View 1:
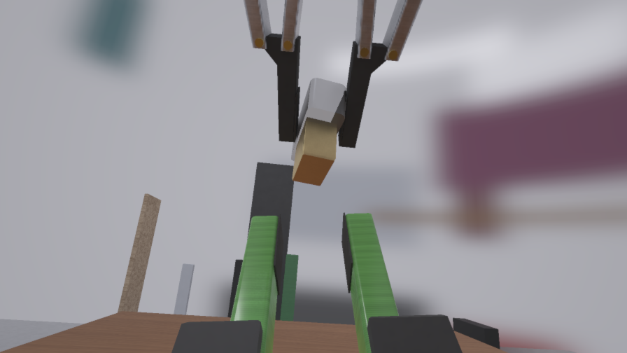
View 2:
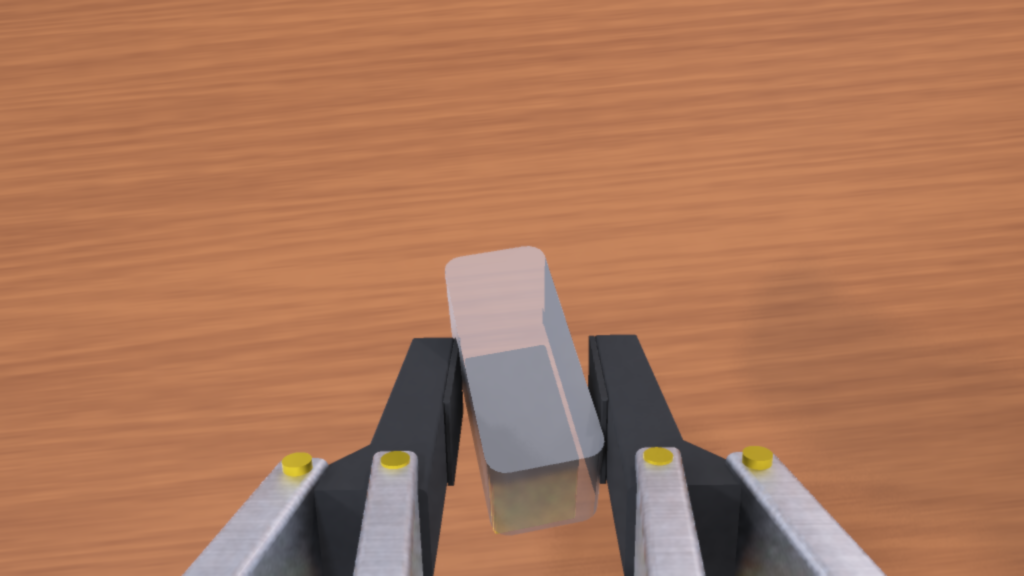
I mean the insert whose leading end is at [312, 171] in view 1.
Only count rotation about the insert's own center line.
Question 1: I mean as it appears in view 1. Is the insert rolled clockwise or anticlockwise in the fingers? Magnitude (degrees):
12° clockwise
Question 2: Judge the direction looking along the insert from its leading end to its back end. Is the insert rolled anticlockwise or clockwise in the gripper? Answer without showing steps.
clockwise
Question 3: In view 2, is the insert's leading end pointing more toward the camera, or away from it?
away
